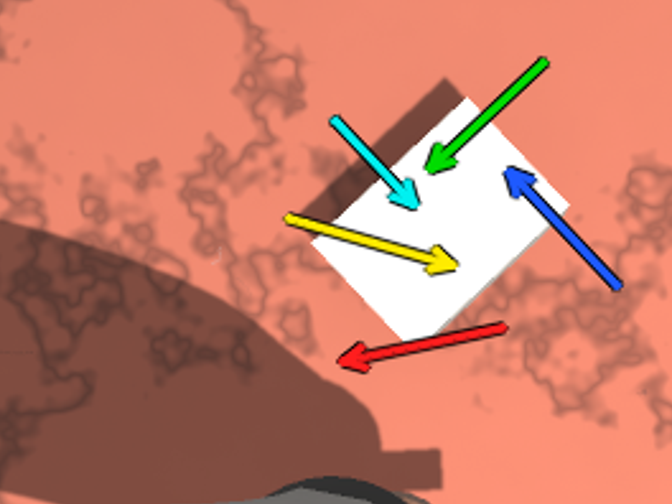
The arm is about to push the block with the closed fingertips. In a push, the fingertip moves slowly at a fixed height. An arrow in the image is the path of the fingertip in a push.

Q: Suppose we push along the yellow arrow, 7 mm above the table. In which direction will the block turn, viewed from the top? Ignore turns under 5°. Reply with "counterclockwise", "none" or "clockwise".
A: counterclockwise
